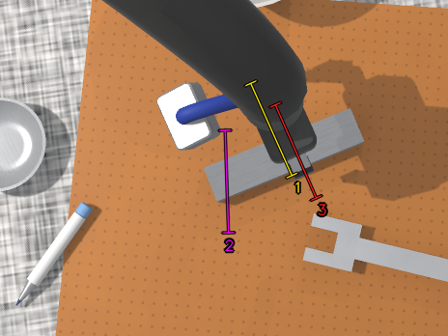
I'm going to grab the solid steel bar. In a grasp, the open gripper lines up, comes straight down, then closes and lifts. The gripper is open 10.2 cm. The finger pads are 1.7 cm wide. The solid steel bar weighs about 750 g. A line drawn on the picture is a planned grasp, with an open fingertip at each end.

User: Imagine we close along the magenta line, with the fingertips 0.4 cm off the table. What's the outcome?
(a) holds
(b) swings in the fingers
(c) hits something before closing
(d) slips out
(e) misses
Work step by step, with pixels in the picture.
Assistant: Open fingertips: [225, 130] and [228, 232]
Way in: clear.
The fingers overlap it by 1.3 cm from their tips.
Width at the pads: 4.4 cm
Once gripped, the pads press on it about 20° from head-on.
Weight: about 750 g
Center of mass: [284, 155], 6.2 cm horizontally from the middle of where it's gripped
That's more twist than the pads can resist.
Answer: b
